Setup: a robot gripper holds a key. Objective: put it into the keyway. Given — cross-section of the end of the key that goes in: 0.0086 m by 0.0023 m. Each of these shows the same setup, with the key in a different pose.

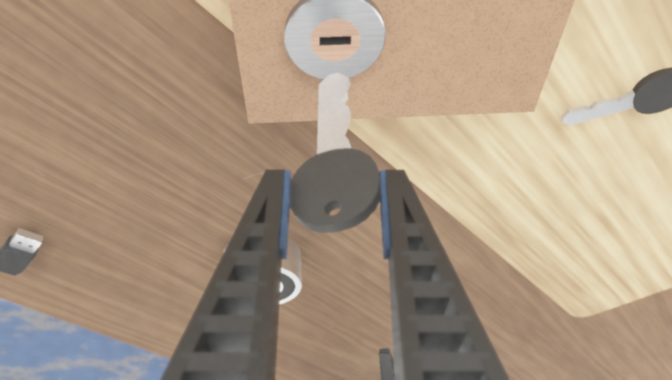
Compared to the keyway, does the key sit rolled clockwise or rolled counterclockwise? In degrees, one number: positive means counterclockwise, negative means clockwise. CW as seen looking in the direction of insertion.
17
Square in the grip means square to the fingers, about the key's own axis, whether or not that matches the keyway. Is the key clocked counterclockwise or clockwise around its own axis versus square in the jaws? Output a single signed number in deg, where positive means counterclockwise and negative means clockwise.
17
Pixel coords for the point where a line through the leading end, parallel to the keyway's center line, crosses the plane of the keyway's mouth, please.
[332, 51]
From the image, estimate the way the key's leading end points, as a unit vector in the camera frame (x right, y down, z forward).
[0.00, -0.79, 0.61]

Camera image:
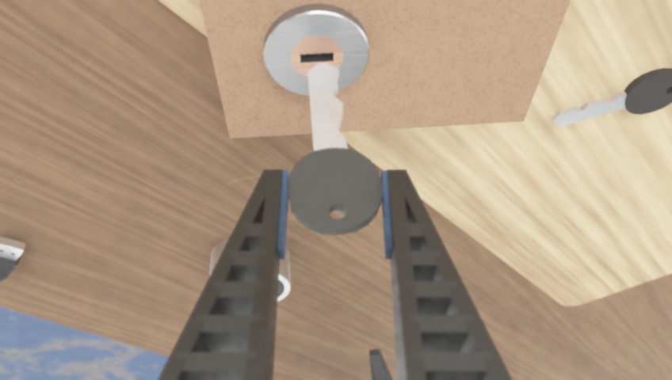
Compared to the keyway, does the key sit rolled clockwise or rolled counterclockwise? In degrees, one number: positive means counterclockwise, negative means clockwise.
0
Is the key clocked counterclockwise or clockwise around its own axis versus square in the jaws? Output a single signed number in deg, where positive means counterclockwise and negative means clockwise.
-1
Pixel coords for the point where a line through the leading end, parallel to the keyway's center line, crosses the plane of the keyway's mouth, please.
[322, 58]
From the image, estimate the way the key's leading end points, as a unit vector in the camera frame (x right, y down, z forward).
[-0.08, -0.86, 0.51]

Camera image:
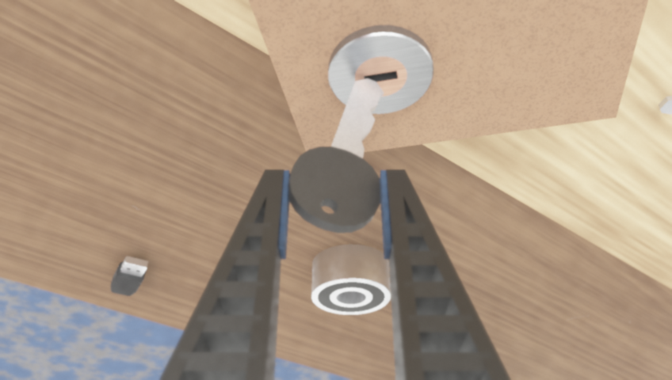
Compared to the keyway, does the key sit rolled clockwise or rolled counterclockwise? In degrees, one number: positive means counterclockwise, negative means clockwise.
-27
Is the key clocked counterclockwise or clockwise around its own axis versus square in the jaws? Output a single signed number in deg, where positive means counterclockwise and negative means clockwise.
-16
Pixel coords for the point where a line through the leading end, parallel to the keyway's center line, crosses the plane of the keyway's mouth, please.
[370, 81]
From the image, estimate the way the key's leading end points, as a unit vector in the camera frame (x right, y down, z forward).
[0.25, -0.75, 0.62]

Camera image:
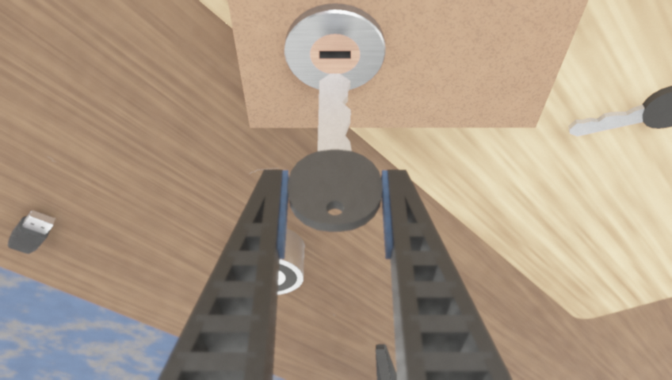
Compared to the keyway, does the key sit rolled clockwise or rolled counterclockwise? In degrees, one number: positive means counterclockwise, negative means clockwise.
0
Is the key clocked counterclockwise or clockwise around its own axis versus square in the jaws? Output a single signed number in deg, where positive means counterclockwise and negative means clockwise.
0
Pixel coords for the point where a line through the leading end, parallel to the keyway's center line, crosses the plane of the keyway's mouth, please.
[335, 54]
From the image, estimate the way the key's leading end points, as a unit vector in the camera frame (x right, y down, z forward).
[0.00, -0.79, 0.61]

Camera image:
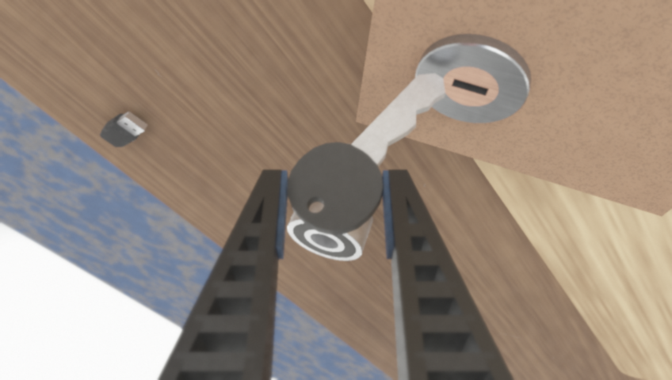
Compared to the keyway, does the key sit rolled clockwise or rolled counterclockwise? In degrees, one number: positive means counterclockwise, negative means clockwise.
5
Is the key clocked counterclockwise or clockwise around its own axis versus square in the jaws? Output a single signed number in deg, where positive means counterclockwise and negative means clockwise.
7
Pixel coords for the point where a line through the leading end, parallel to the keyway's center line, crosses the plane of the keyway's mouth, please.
[441, 70]
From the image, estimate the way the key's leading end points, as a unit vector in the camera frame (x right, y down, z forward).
[0.67, -0.70, 0.23]
